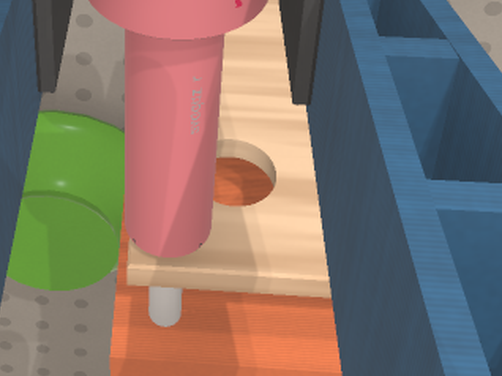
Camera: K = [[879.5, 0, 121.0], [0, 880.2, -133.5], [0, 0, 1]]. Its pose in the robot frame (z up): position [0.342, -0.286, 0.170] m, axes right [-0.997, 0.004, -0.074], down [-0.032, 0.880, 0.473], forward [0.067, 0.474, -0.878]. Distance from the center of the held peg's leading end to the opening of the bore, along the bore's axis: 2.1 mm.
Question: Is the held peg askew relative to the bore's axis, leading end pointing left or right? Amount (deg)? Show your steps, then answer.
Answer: Leading end at (168, 220)
30 mm back along its center line: (173, 59)
If it were straight, that would be at (173, 59)
The difference has a component of 0.6 px right
At about 7.76 px/mm, that's 0.6 / 7.76 = 0.1 mm
Its back end leans asin(0.1 / 30) = 0° that way
Answer: 0 degrees
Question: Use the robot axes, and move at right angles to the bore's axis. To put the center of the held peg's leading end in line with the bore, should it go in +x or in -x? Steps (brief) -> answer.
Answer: Move right ≈ 9.3 mm, along [-1.00, 0.00, 0.05]
Move away from the camera ≈ 12.3 mm, along [-0.05, 0.00, -1.00]
x: 9.3 × -1.0 + 12.3 × -0.05 = -9.9 mm
Answer: -x
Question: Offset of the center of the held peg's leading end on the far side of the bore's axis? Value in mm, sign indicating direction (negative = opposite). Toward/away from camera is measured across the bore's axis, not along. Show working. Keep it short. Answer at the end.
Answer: Leading end at (168, 220), bore at (233, 171)
Gap along the axis ≈ 2.1 mm
Pushed straight in, it lands at (167, 230)
Its miss has a component of 64.9 px towards the camera
Scale that way ≈ 5.29 px/mm
Offset = 64.9 / 5.29 = 12.3 mm
Answer: -12.3
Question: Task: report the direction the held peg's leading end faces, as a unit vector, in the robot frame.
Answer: [0.00, 1.00, 0.00]
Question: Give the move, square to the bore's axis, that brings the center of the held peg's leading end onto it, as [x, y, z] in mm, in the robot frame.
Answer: [-10.0, 0.0, -11.8]
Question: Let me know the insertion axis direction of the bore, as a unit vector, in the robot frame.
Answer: [0.00, 1.00, 0.00]
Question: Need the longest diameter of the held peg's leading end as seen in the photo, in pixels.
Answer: 87
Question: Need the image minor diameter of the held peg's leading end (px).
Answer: 71
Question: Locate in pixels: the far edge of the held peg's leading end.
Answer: (171, 186)
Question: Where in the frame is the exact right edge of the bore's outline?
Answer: (276, 175)
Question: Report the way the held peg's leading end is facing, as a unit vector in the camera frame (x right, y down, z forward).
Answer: [0.00, 0.88, 0.47]
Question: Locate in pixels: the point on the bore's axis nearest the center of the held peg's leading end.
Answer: (233, 161)
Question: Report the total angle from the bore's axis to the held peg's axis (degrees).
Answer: 0
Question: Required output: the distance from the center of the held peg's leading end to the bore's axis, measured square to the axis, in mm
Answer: 15.4
